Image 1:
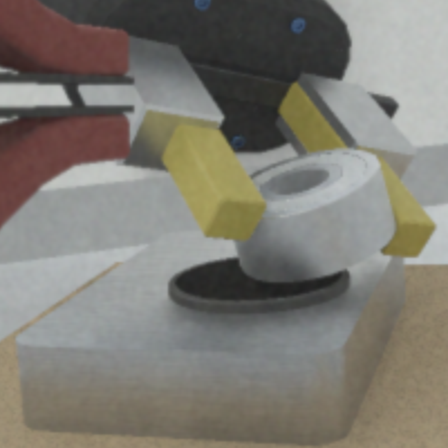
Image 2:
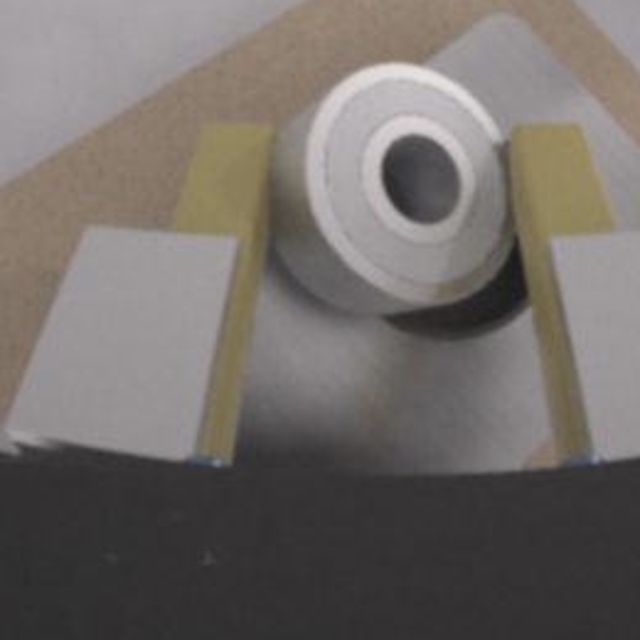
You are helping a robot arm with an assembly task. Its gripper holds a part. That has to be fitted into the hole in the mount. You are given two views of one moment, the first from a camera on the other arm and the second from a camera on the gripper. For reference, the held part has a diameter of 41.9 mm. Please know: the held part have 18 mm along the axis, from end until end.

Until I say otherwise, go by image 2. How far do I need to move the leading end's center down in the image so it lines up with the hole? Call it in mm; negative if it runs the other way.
1.8
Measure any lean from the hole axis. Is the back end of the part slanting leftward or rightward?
It slants rightward.
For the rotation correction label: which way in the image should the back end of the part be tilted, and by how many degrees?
Left, 16°
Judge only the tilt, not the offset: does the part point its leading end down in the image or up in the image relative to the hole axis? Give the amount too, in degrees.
1° down
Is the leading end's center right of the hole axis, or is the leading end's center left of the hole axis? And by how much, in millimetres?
17.9 mm left
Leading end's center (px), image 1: (317, 242)
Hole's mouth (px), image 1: (258, 276)
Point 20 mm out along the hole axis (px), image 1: (253, 199)
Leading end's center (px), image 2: (369, 203)
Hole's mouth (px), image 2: (451, 224)
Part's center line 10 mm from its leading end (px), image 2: (397, 190)
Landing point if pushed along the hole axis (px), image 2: (362, 210)
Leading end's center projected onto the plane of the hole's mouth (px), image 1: (318, 264)
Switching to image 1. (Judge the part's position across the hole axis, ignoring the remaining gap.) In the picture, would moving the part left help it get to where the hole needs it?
Yes
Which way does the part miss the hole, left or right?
right
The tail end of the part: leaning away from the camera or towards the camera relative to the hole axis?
Towards
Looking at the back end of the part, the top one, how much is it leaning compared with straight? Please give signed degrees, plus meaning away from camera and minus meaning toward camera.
-10°
